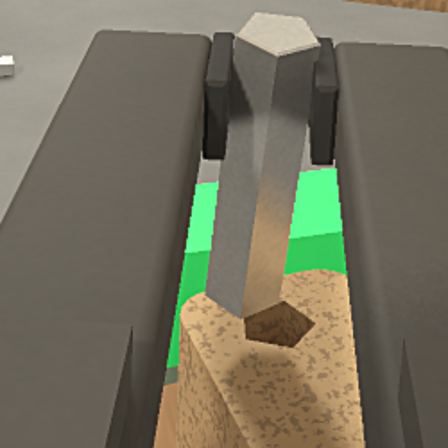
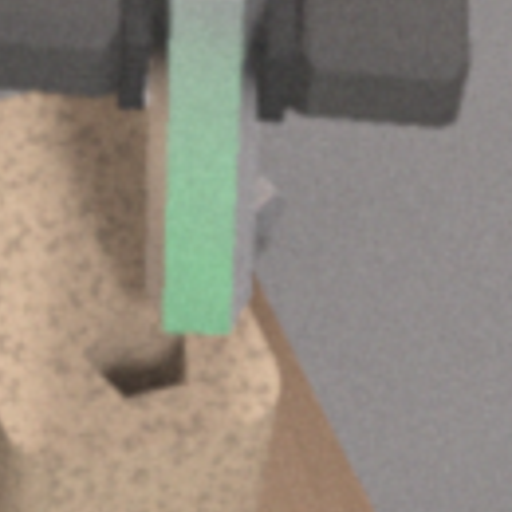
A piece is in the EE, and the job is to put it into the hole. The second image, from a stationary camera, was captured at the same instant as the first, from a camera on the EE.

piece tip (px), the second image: (197, 305)

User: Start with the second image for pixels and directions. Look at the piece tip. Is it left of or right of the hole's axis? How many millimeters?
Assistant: 4 mm right

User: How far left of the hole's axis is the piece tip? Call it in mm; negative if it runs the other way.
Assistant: -4
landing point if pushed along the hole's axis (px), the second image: (192, 343)
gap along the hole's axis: 6 mm

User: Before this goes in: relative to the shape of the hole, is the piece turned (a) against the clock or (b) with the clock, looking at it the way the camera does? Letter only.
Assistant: b

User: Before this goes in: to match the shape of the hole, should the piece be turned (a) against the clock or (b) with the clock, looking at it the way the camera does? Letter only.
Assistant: a
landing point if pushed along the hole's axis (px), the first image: (240, 331)
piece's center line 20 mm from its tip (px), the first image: (260, 162)

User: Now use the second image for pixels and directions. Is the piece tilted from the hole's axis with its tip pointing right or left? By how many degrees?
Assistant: 5° right
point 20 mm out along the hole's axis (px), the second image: (157, 215)
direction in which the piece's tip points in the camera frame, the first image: [-0.12, 0.90, 0.43]
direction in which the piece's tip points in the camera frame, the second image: [0.10, 0.78, 0.62]
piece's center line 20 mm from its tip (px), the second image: (203, 131)

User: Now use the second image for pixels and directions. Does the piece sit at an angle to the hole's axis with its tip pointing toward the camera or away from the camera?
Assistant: toward

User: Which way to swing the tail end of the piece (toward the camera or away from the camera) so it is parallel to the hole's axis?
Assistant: toward
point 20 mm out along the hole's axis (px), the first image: (285, 183)

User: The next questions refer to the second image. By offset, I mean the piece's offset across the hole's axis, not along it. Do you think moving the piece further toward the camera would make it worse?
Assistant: No
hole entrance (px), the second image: (139, 355)
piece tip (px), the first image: (242, 292)
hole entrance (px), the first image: (276, 323)

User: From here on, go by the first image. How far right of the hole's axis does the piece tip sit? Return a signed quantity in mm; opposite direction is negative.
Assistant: -5

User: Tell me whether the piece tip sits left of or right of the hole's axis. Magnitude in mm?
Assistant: 5 mm left
